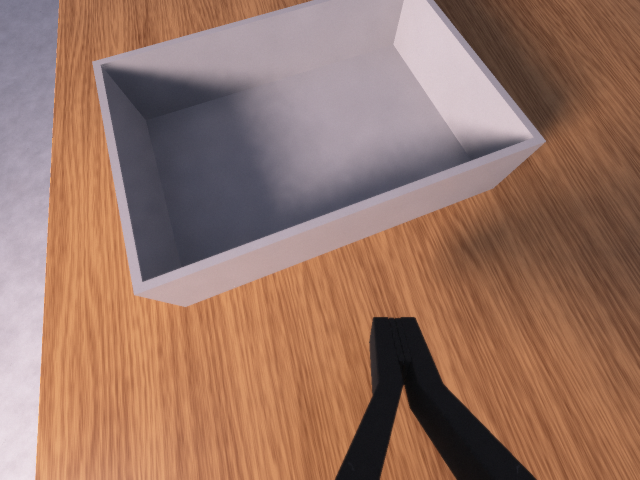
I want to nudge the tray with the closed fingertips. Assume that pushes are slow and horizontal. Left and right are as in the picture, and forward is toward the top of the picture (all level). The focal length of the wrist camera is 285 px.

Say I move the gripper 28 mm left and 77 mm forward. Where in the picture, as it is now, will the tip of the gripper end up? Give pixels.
(322, 167)

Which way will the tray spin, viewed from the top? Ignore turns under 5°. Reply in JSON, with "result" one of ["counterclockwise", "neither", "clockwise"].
{"result": "neither"}
